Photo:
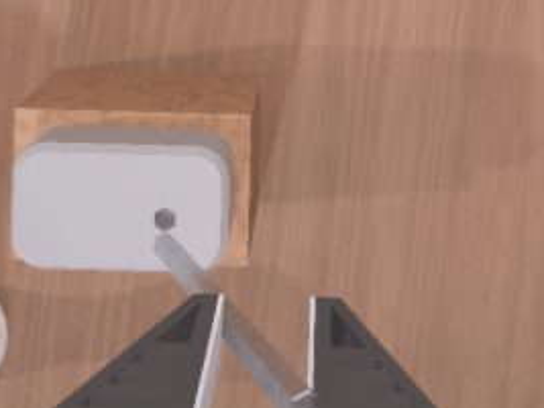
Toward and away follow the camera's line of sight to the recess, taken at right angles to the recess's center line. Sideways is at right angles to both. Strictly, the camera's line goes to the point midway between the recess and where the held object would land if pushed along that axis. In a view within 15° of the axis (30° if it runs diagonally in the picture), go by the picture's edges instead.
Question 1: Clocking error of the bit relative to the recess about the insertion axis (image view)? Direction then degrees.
CW 16 deg

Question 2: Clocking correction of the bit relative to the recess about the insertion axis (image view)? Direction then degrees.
CCW 16 deg

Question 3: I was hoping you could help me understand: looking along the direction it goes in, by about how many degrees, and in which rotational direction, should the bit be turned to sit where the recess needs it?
16° counterclockwise

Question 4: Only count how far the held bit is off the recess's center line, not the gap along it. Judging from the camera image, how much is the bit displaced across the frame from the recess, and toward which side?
1.5 mm toward the right

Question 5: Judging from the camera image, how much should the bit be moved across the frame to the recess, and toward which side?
1.5 mm toward the left

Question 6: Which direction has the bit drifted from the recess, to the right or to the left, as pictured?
It has drifted to the right.

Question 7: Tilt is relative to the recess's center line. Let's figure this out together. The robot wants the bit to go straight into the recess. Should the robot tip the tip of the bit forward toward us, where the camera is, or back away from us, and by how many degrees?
Forward toward us, 20 degrees.

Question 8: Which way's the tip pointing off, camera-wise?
Away from the camera.

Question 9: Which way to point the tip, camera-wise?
Toward the camera.

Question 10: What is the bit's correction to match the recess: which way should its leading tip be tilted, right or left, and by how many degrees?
Right, 19 degrees

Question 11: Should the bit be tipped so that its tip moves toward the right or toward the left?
Its tip should move toward the right.

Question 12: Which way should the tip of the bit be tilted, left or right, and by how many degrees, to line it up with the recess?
Right, 19 degrees
